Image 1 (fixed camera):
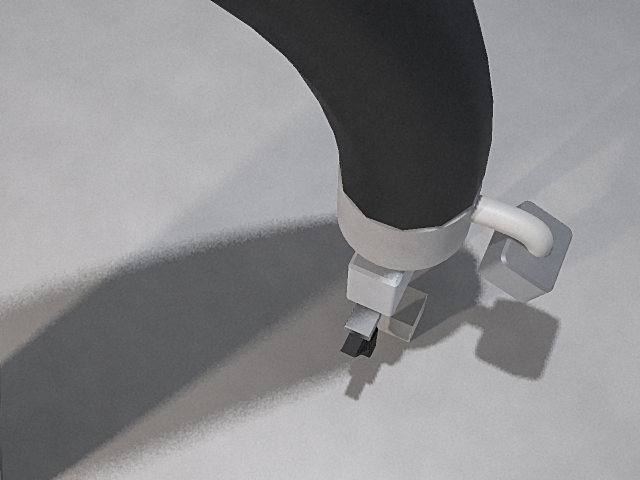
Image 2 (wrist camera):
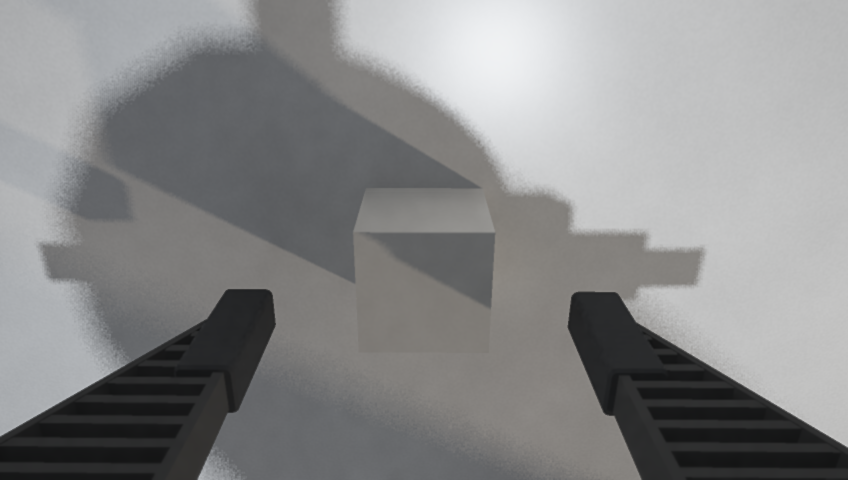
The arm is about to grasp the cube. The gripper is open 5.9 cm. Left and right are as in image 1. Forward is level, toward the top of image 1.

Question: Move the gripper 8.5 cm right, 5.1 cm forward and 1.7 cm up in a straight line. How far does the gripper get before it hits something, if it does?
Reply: About 2.1 cm
